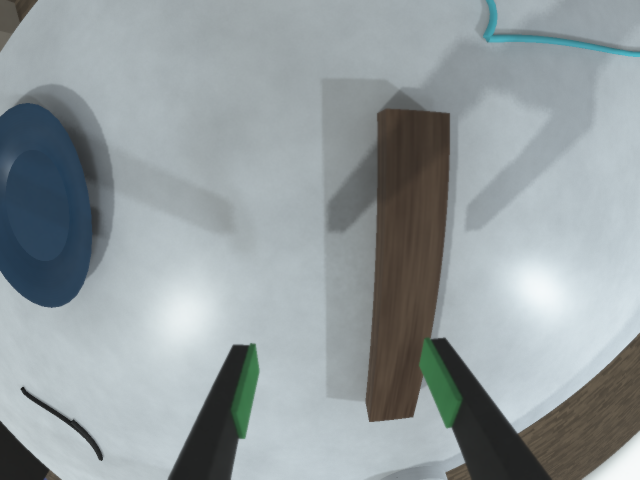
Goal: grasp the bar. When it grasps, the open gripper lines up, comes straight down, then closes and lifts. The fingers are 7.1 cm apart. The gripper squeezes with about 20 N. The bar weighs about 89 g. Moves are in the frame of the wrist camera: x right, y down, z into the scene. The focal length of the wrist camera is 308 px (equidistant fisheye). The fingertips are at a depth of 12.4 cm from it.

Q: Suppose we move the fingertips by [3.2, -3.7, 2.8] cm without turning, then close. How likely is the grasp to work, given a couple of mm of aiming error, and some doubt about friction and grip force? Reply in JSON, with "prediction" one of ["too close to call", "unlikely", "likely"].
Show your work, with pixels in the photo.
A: Open fingertips: [330, 266] and [462, 262]
Their height above the table: 2.8 cm
Way in: clear.
Between the pads: nothing. They close 0.6 cm short of it.
Answer: {"prediction": "unlikely"}
